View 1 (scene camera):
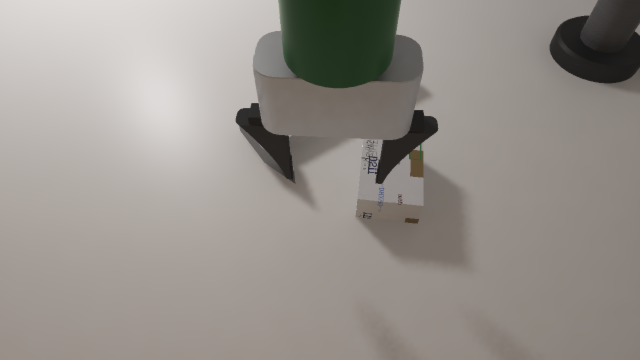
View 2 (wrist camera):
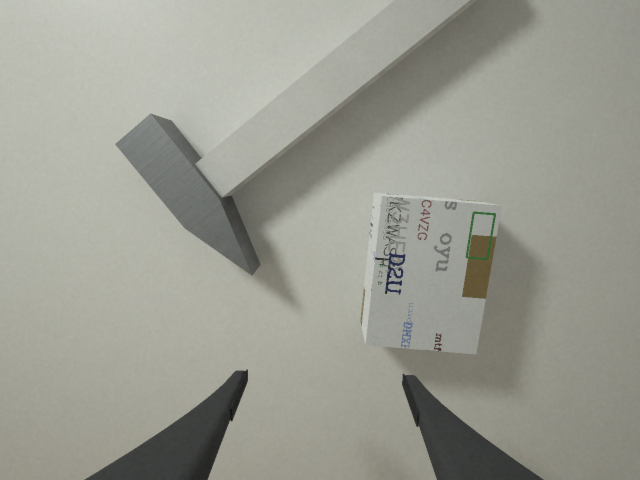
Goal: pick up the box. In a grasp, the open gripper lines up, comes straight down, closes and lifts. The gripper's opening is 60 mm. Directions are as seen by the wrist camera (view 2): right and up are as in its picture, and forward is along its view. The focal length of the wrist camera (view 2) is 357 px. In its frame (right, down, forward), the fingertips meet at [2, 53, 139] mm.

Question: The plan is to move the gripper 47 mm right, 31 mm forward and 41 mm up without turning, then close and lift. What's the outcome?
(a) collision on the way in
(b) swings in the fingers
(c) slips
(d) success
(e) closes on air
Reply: d
